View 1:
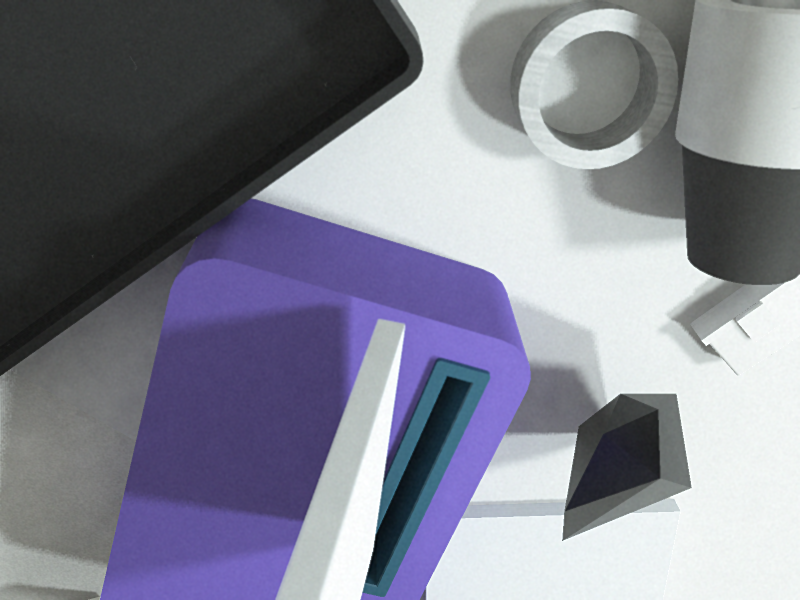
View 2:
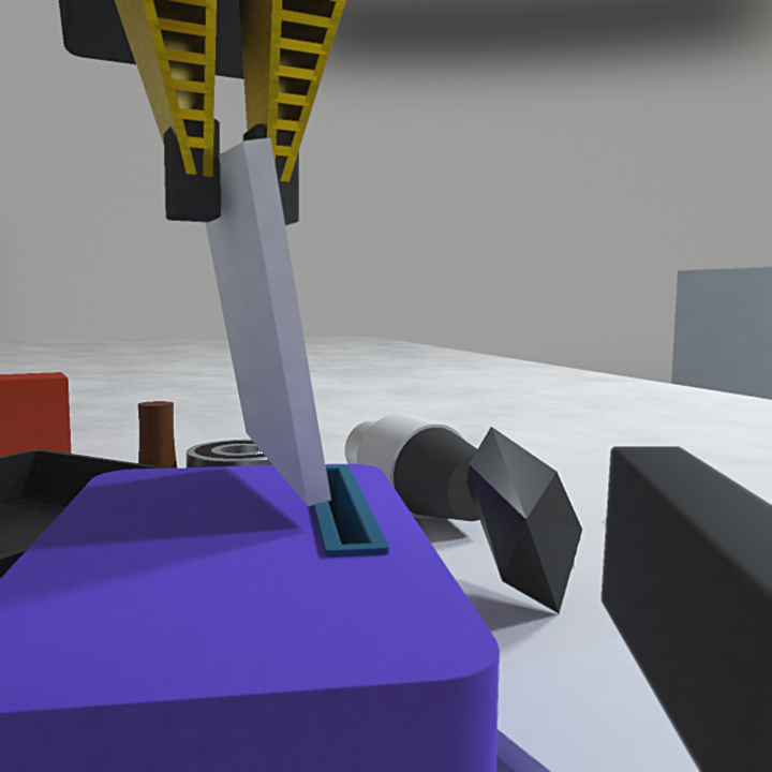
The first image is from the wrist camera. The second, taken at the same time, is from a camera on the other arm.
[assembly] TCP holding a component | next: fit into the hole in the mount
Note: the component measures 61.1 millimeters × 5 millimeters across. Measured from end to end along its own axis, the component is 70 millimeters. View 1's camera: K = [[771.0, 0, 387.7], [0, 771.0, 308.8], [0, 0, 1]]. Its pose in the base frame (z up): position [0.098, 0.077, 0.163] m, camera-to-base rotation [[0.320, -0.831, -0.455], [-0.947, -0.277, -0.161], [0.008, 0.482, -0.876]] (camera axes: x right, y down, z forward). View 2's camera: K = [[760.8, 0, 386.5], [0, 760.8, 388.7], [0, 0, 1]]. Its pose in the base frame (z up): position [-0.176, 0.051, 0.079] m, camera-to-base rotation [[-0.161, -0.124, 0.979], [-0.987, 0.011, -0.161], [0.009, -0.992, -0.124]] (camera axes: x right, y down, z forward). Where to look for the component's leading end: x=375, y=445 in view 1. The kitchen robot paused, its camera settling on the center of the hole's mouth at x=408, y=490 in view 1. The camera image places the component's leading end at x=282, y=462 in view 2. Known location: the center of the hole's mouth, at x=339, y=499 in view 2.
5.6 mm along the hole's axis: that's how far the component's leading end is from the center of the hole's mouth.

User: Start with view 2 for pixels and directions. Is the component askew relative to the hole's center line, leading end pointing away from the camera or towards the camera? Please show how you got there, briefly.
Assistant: If it were straight, the component would be seen about 77° from end-on
It's seen about 71° from end-on
Its back end leans 77 - 71 = 6° towards the camera, so its leading end points away from the camera
=> away
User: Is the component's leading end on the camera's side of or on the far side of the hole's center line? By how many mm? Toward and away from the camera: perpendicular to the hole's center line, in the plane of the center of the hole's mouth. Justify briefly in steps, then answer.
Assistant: View 2: leading end at x=282, y=462, hole at x=339, y=499
View 1: leading end at x=375, y=445, hole at x=408, y=490
Let g be the gap along the axis, d the offset away from view 2's camera, and s the offset to the right in view 2
s ≈ -13.1 mm
In view 2 it looks 8.8 mm out along the axis: 0.96 g + 0.26 d + 0.01 s = 8.8
In view 1 it looks -9.2 mm out along the axis: 0.67 g - 0.67 d + 0.31 s = -9.2
Solving: g = 5.7 mm, d = 13.4 mm
=> far side, 13.4 mm
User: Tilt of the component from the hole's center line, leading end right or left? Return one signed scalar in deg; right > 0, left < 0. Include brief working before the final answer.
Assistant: Leading end at x=282, y=462
50 mm back along its center line: x=243, y=251
If it were straight, that would be at x=280, y=248
The difference has a component of 35.4 px left
At about 4.49 px/mm, that's 35.4 / 4.49 = 7.9 mm
Its back end leans asin(7.9 / 50) = 9° that way, so its leading end points right
=> +9
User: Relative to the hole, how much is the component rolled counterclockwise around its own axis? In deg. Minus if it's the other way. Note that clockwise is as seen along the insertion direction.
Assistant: +12
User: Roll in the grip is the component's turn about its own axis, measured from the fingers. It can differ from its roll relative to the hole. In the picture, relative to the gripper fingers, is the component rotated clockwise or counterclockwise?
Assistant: It's rotated clockwise.
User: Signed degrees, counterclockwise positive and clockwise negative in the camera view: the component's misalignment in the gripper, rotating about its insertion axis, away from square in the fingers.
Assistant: -4°
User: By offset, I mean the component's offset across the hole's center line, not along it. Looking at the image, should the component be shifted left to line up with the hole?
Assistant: No
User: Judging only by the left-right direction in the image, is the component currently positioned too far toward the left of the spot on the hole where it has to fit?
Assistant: Yes
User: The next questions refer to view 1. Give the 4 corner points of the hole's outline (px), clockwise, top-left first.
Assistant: x=447, y=376, x=471, y=383, x=376, y=586, x=355, y=581
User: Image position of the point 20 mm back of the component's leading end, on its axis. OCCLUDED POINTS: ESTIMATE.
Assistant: x=354, y=518
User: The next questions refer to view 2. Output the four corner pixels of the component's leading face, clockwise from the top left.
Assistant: x=246, y=433, x=263, y=429, x=331, y=500, x=307, y=507
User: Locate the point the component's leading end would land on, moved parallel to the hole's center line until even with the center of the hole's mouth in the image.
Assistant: x=282, y=485
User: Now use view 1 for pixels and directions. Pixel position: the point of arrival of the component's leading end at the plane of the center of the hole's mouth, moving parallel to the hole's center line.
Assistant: x=375, y=428
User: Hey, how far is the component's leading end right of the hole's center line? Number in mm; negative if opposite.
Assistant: -6.8
